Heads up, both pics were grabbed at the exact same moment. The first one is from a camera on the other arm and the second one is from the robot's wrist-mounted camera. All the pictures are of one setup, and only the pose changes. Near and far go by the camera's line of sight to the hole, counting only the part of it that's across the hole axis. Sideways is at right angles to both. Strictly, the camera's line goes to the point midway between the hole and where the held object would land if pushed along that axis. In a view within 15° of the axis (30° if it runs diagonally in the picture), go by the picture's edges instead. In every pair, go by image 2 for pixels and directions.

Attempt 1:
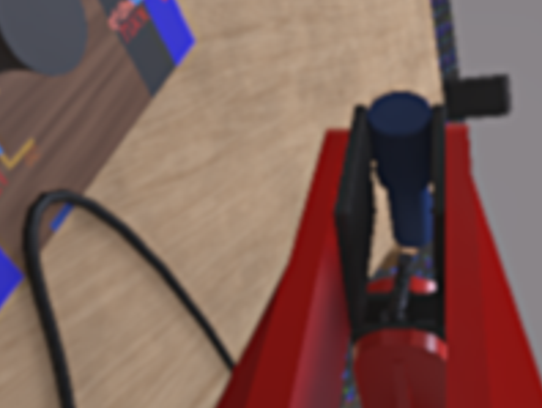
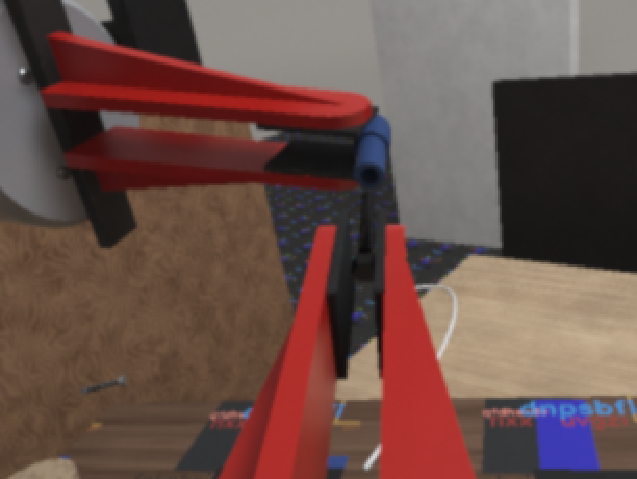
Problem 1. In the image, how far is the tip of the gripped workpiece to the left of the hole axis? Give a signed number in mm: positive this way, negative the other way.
-0.2
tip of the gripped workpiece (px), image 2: (368, 195)
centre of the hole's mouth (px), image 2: (369, 176)
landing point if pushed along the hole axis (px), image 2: (369, 182)
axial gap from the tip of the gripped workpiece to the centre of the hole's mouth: 8.8 mm

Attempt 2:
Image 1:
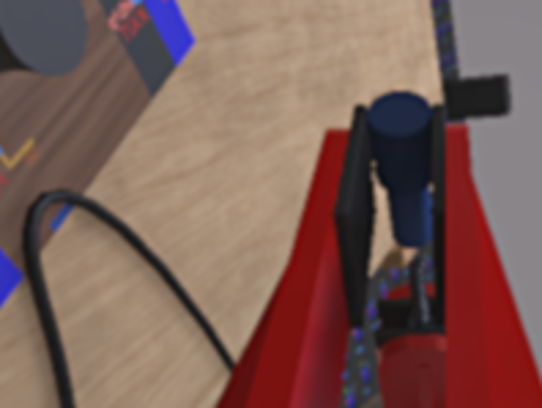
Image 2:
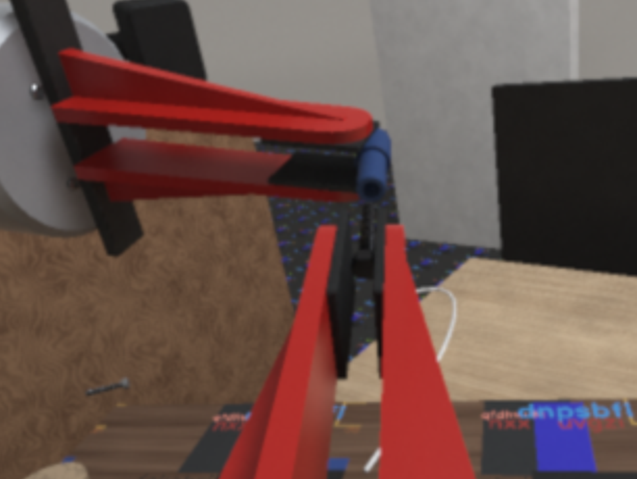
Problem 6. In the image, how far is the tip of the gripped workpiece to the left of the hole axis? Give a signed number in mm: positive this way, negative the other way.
0.0
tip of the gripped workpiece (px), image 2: (369, 208)
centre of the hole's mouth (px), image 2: (370, 190)
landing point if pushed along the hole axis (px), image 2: (370, 190)
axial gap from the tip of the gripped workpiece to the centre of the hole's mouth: 11.5 mm

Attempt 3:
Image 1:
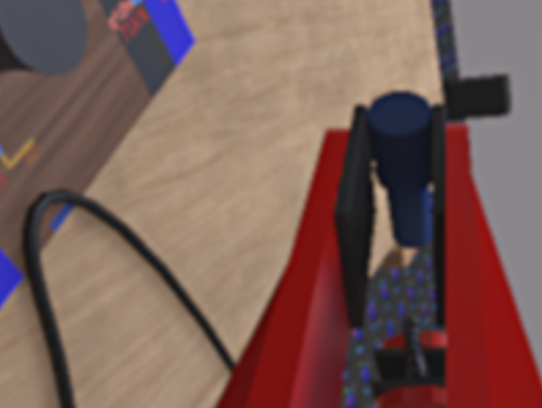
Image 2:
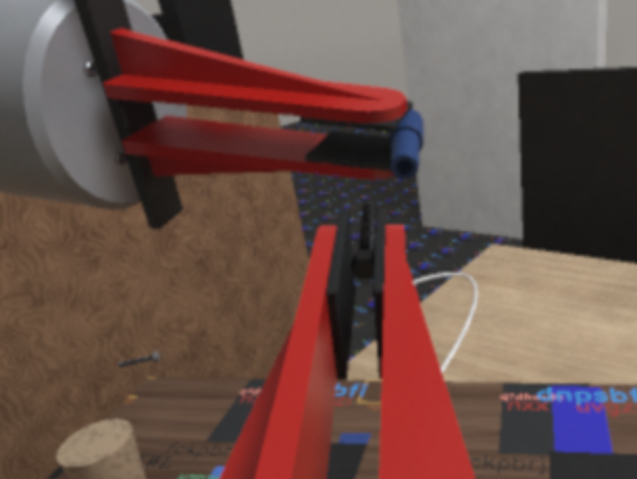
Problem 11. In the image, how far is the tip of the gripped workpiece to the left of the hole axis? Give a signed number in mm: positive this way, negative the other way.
9.1
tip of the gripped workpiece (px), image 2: (369, 208)
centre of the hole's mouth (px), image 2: (404, 167)
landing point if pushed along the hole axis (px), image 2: (375, 172)
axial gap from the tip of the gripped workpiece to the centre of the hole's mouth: 22.6 mm

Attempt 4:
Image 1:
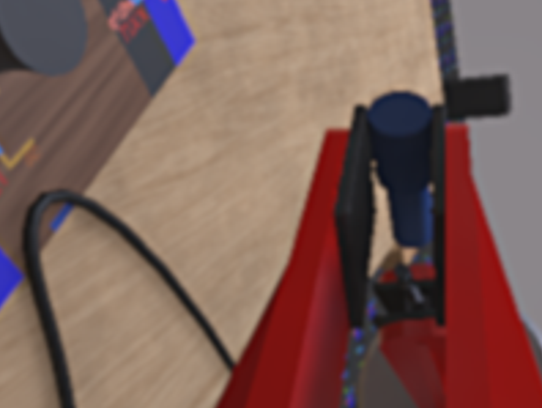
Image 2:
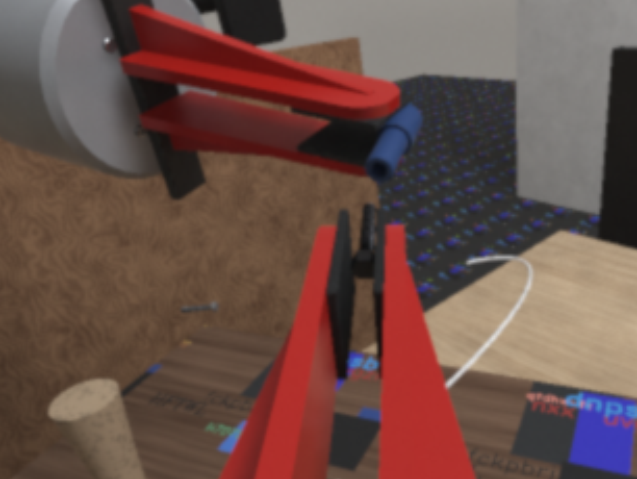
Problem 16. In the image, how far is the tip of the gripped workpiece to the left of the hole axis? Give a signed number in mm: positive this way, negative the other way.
-2.6
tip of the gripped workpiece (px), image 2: (369, 208)
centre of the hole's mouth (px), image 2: (378, 170)
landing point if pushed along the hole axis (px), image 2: (383, 181)
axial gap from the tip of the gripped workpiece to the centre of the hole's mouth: 15.2 mm
